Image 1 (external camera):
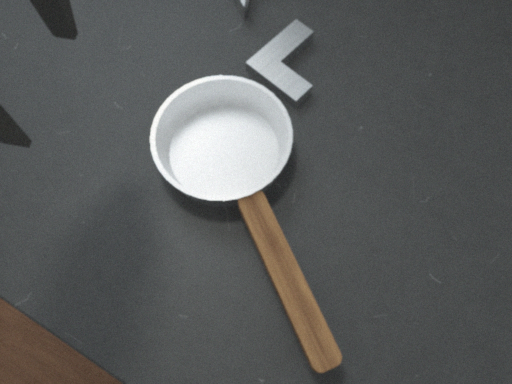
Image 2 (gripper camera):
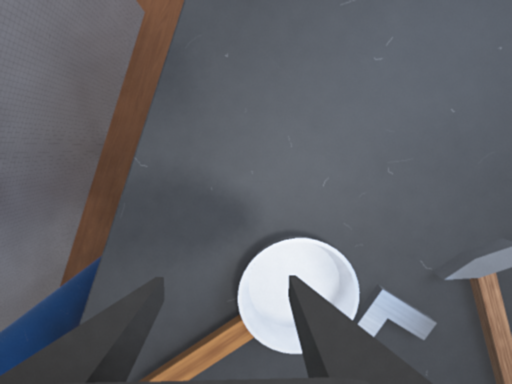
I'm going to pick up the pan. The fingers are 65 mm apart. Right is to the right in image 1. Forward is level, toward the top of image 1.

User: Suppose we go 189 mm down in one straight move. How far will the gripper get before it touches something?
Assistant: About 168 mm
